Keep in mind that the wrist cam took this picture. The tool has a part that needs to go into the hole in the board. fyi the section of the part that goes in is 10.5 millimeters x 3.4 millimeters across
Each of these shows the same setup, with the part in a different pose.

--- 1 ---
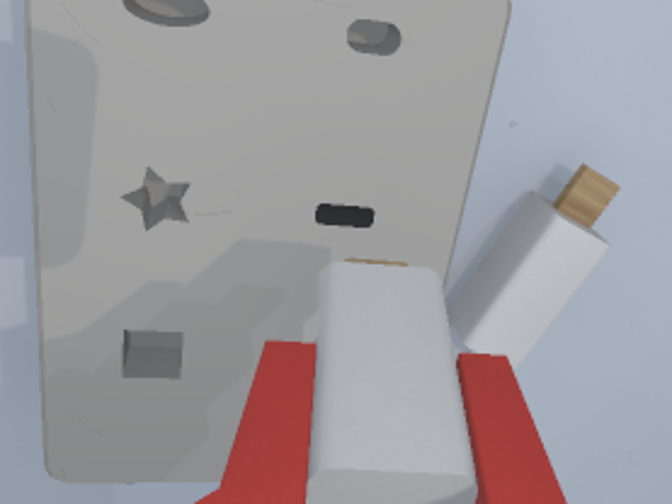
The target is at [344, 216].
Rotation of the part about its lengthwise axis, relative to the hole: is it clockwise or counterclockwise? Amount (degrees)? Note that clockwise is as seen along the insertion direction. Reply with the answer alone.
Counterclockwise, 4.5°
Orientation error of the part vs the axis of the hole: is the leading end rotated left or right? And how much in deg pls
Right, 11.1°
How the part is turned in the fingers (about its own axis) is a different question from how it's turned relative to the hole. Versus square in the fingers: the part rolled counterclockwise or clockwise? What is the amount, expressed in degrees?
0.0°
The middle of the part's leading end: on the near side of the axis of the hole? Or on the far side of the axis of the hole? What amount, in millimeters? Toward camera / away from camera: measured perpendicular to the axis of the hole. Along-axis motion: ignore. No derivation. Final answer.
Near side, 0.4 mm
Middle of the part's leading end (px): [375, 268]
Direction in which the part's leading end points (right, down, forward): [-0.03, -0.55, 0.84]
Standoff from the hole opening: 24.0 mm

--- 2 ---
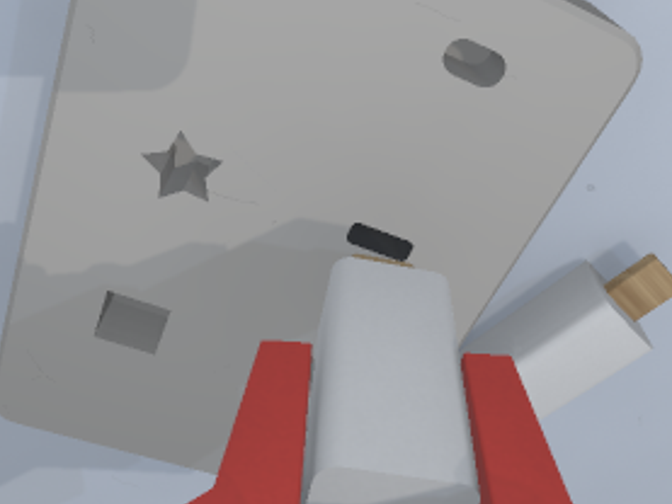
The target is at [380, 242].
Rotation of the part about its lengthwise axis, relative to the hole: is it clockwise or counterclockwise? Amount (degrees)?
Counterclockwise, 11.8°
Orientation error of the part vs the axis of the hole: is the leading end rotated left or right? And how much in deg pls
Right, 1.8°
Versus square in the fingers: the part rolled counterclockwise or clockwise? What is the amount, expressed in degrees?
Clockwise, 6.3°
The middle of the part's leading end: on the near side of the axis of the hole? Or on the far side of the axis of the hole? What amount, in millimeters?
Far side, 0.1 mm
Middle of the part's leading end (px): [381, 266]
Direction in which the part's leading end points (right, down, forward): [0.00, -0.56, 0.83]
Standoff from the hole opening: 7.2 mm

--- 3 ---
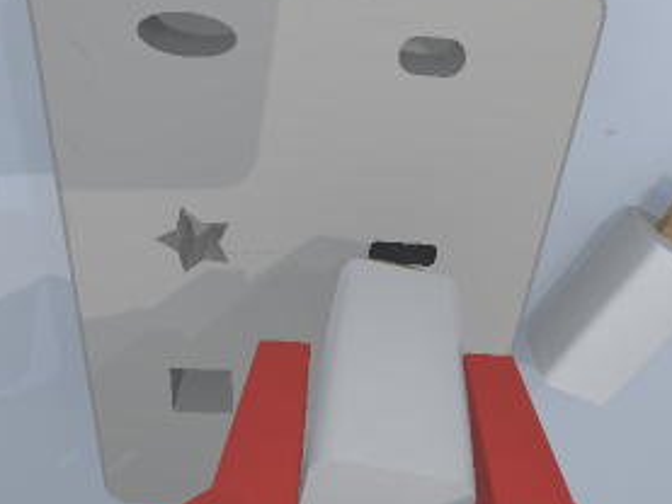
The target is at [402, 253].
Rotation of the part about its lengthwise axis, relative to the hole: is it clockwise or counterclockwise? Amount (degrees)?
Clockwise, 6.3°
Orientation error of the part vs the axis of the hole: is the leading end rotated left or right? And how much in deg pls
Right, 5.8°
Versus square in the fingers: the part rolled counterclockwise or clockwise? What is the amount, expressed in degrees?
Clockwise, 6.2°
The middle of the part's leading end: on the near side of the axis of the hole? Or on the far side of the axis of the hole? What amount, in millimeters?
Near side, 0.5 mm
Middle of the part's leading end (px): [392, 271]
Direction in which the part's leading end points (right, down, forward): [0.05, -0.54, 0.84]
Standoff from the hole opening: 5.3 mm

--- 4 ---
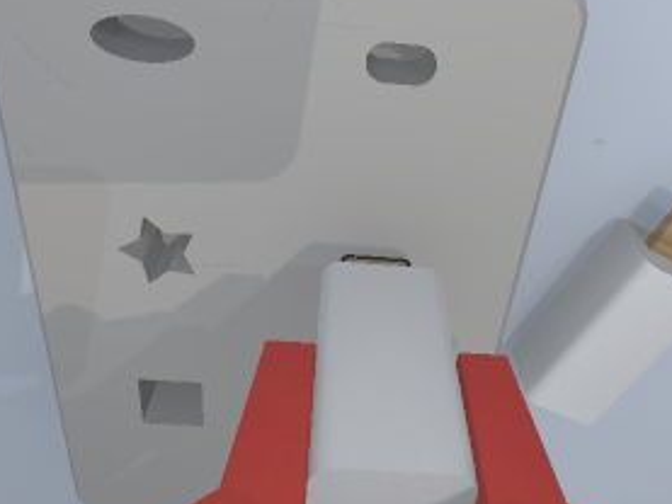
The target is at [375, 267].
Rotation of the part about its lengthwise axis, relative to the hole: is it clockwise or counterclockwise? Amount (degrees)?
0.0°
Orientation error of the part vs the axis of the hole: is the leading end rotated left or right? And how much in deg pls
0.0°
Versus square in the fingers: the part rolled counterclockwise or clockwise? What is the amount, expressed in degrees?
0.0°
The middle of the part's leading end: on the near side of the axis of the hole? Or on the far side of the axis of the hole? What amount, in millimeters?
0.0 mm
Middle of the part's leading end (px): [375, 268]
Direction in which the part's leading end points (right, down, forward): [-0.03, -0.55, 0.84]
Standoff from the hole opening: 0.2 mm

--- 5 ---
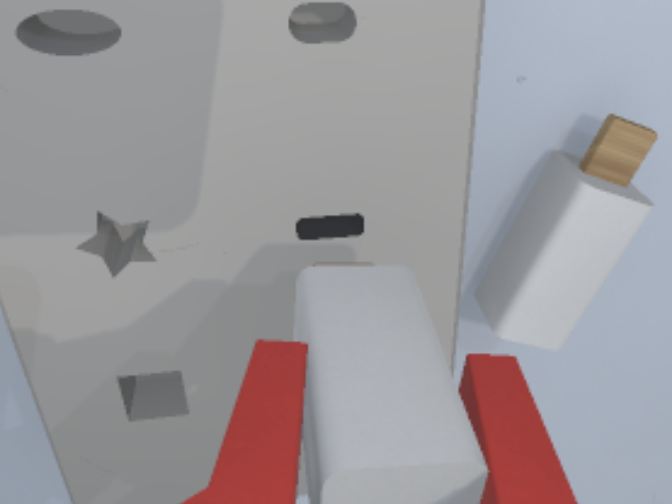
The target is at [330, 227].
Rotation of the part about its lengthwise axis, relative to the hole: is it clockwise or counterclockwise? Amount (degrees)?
Clockwise, 5.8°
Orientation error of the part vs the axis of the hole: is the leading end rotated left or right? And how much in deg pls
0.0°
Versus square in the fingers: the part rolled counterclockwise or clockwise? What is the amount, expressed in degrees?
Counterclockwise, 0.1°
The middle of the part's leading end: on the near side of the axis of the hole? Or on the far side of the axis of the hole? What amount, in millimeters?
Far side, 3.8 mm
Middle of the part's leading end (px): [343, 271]
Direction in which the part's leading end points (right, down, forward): [-0.17, -0.53, 0.83]
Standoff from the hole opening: 8.1 mm

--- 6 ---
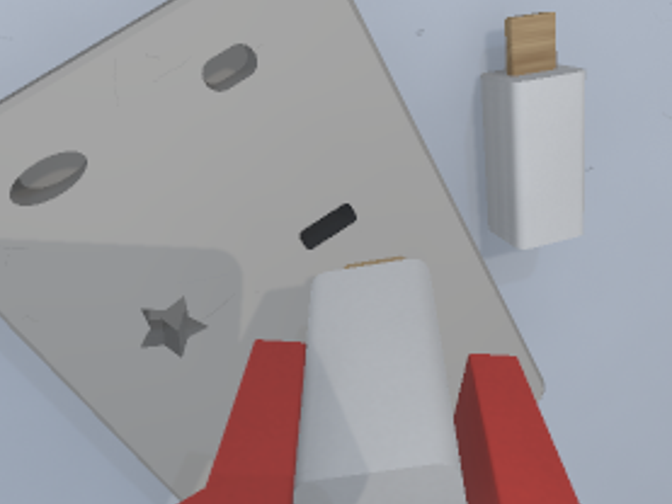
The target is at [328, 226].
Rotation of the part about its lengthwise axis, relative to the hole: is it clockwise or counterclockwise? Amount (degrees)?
Clockwise, 16.4°
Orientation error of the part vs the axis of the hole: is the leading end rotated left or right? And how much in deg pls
Right, 16.6°
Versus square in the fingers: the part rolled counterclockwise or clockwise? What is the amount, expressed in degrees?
Counterclockwise, 16.0°
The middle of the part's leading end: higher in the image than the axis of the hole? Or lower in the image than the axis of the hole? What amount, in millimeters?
Lower, 0.6 mm
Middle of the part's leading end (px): [375, 268]
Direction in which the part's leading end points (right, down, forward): [-0.03, -0.55, 0.84]
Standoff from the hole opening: 21.3 mm

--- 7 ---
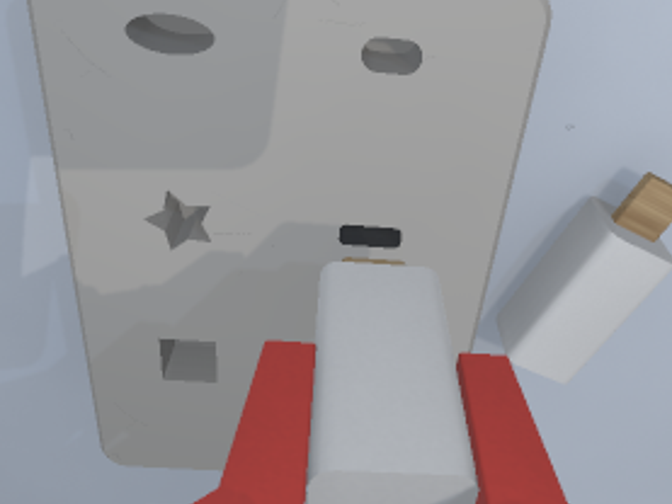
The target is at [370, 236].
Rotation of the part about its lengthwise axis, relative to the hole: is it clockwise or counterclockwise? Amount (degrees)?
0.0°
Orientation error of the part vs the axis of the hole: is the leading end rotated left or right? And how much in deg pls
Left, 0.5°
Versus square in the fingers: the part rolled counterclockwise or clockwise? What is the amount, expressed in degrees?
0.0°
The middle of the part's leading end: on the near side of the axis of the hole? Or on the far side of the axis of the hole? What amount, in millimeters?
Near side, 3.9 mm
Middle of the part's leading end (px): [373, 267]
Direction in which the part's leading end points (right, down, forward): [-0.03, -0.56, 0.83]
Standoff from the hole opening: 15.8 mm

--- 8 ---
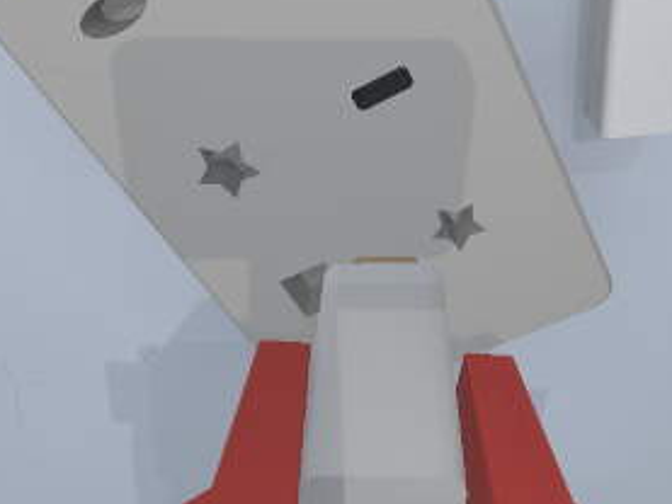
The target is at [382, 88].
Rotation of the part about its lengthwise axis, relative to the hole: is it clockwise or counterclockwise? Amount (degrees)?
Clockwise, 26.2°
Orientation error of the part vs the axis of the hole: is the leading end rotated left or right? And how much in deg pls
Right, 1.7°
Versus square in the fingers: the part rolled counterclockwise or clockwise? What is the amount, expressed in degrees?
Counterclockwise, 8.0°
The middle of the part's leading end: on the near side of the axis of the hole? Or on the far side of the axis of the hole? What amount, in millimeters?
Far side, 18.6 mm
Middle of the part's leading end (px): [385, 265]
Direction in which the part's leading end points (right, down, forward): [0.02, -0.57, 0.82]
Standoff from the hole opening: 29.9 mm
